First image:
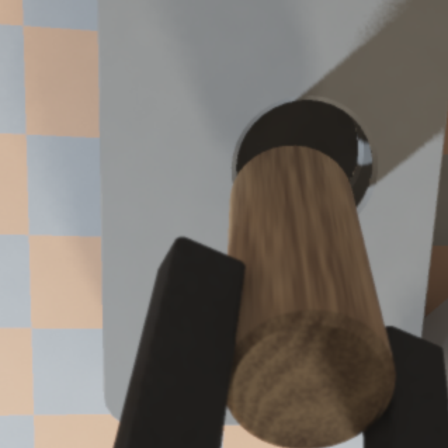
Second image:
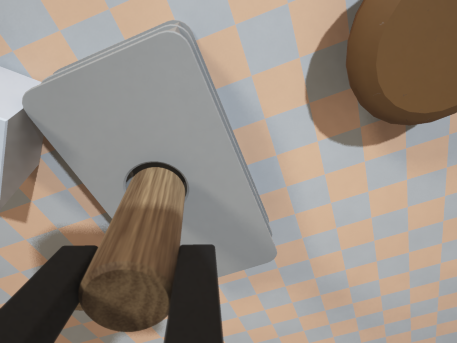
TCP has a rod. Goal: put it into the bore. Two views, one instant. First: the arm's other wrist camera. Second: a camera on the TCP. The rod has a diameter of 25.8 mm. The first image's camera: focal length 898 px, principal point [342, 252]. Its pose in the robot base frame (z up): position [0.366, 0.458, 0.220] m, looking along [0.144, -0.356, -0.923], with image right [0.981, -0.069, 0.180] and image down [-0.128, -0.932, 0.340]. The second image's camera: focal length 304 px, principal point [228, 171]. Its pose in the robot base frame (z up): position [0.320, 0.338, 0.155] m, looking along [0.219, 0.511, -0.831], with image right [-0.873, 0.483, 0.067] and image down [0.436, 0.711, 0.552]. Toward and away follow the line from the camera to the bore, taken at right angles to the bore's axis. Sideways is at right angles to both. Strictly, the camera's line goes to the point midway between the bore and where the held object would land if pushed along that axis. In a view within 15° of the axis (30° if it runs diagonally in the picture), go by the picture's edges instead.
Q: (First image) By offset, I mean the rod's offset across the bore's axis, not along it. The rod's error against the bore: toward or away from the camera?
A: Away
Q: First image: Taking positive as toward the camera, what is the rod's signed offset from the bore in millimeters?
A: -2 mm
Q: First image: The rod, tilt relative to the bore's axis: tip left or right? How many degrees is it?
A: Right, 8°
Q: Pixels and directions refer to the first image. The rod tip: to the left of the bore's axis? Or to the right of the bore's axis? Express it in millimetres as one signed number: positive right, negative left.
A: -6
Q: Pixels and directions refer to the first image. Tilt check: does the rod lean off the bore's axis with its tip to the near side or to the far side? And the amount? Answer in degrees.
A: Near side, 6°
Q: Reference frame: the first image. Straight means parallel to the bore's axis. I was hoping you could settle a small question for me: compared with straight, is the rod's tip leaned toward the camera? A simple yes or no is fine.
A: Yes
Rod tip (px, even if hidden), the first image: [291, 200]
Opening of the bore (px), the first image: [305, 169]
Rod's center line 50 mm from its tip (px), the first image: [304, 331]
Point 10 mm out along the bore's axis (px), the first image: [312, 181]
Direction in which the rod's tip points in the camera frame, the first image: [-0.09, -0.48, 0.87]
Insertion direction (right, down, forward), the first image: [-0.18, -0.34, 0.92]
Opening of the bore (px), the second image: [156, 189]
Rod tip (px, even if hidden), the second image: [157, 191]
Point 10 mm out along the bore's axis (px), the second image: [153, 201]
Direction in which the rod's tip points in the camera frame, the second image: [-0.08, -0.40, 0.91]
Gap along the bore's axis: 9 mm
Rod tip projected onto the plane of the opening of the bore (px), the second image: [159, 179]
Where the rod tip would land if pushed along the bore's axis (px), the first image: [286, 188]
